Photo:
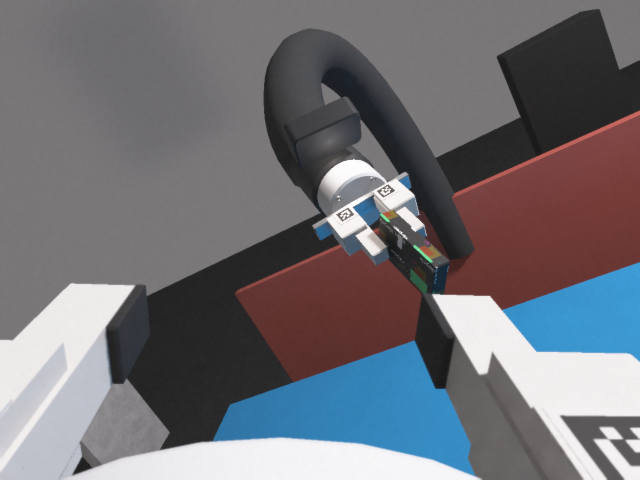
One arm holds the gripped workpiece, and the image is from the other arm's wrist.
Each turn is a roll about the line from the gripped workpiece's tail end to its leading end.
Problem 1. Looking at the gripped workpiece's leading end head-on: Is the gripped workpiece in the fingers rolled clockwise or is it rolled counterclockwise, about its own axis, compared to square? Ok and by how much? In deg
16° clockwise
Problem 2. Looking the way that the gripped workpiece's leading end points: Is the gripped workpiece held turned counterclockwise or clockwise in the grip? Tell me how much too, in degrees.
16° counterclockwise
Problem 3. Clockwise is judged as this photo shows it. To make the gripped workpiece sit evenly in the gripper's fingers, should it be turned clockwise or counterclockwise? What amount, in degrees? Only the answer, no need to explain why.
16° counterclockwise
